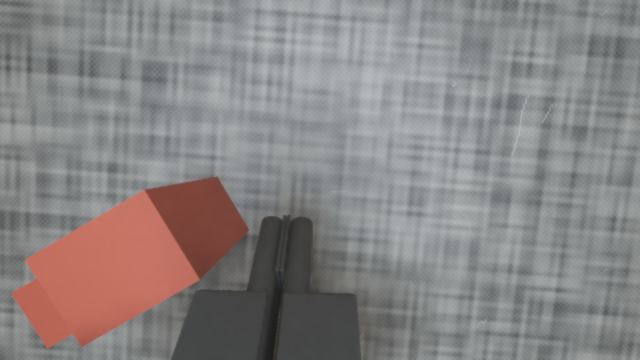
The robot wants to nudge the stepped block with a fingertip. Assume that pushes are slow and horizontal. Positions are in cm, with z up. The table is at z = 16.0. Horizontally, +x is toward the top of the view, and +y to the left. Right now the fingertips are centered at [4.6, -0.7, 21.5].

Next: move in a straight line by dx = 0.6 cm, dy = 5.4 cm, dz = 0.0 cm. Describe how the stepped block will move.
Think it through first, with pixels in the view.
The push goes from [288, 238] to [122, 218].
In the view, it goes mostly left.
The center of mass is at [147, 252]. Projected to the push's height, it's at [96, 279].
The push's line passes above the center of mass.
Pushing left, above the center of mass, turns it counterclockwise.
Answer: It slides, and turns counterclockwise by about 10° (seen from above).

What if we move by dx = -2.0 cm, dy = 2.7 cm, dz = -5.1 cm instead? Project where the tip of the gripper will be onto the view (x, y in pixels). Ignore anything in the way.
[243, 252]

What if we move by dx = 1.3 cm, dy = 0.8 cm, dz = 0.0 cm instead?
[261, 199]
